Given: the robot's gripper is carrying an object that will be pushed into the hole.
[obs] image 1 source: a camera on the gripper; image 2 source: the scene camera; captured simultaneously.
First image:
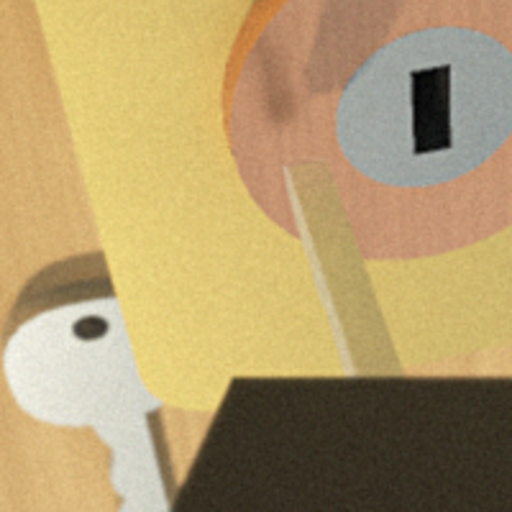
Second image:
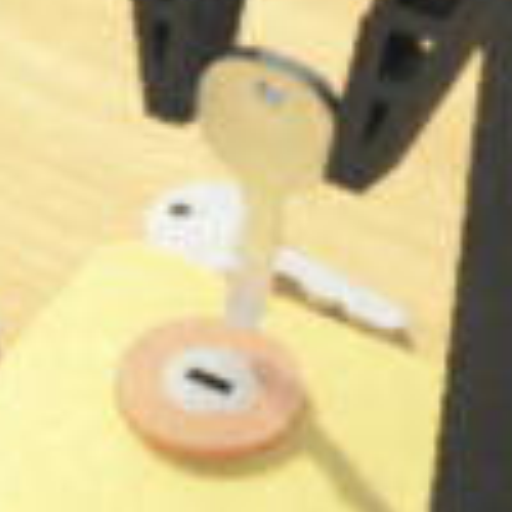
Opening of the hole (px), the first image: (431, 110)
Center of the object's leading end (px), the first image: (303, 174)
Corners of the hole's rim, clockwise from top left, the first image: (409, 70), (450, 63), (451, 147), (413, 155)
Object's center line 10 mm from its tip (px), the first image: (341, 283)
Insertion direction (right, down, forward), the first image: [-0.33, -0.75, 0.58]
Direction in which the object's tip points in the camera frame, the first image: [-0.31, -0.73, 0.61]
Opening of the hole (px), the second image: (209, 380)
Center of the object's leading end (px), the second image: (241, 323)
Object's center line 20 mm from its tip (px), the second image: (257, 212)
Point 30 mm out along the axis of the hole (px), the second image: (223, 212)
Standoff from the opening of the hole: 3.2 mm
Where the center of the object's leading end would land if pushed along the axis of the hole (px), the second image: (239, 340)
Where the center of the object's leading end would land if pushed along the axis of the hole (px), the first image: (292, 141)
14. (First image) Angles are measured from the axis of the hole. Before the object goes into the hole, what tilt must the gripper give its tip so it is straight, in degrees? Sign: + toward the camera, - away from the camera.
+2.1°
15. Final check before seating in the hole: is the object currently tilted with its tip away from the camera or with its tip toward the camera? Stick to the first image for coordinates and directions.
It is tilted with its tip 2.1° away from the camera.
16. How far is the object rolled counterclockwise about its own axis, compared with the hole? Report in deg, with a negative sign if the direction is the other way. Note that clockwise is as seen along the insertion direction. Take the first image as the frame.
2.2
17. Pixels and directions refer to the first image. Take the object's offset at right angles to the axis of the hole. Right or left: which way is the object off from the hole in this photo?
It's off to the left.
